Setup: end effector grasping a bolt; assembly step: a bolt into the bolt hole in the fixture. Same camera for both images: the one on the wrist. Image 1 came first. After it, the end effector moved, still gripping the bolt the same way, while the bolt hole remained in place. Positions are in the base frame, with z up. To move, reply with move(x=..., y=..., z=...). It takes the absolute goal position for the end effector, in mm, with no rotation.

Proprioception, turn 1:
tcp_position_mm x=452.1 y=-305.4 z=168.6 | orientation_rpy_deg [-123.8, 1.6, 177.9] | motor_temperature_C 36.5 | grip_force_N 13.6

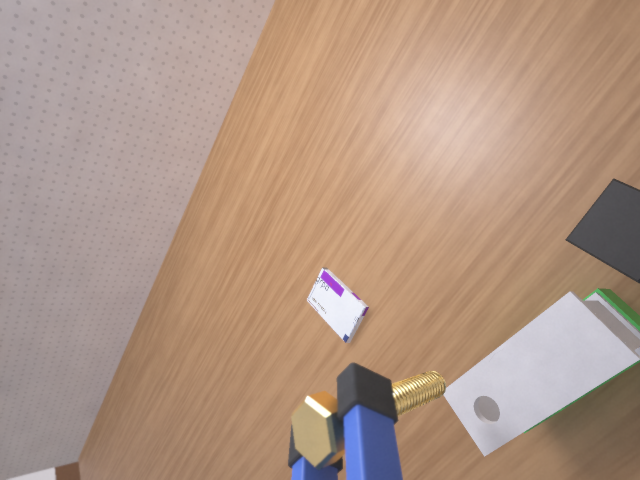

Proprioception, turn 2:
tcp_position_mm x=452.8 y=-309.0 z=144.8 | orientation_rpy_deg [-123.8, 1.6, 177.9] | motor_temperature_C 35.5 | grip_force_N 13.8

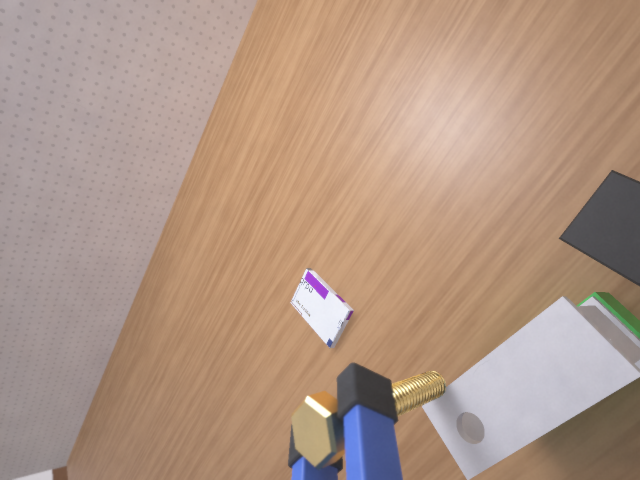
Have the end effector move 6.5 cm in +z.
move(x=452.8, y=-309.0, z=209.8)
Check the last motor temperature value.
35.5 C
